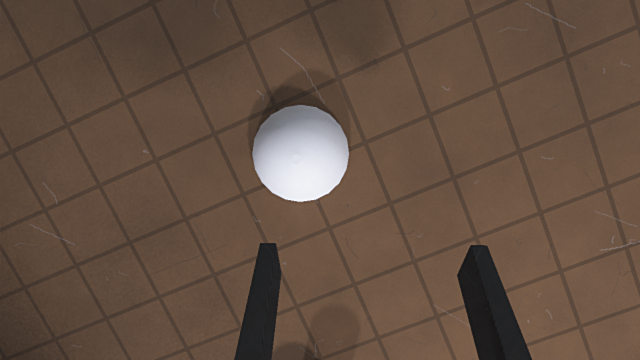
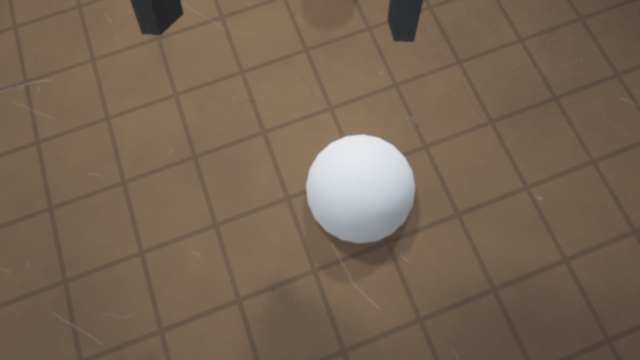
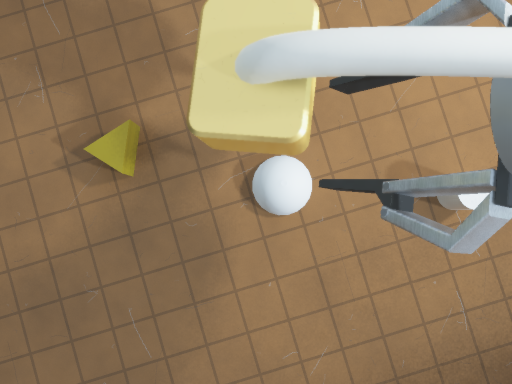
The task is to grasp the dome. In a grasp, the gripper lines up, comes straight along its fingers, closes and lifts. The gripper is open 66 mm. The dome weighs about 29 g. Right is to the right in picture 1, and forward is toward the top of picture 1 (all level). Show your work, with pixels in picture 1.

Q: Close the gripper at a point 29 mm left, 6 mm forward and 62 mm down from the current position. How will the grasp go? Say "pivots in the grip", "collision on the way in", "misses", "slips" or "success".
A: Open fingertips: [242, 202] and [367, 203]
Their height above the table: 30 mm
Way in: clear.
Between the pads: nothing. They close 10 mm short of it.
Answer: misses
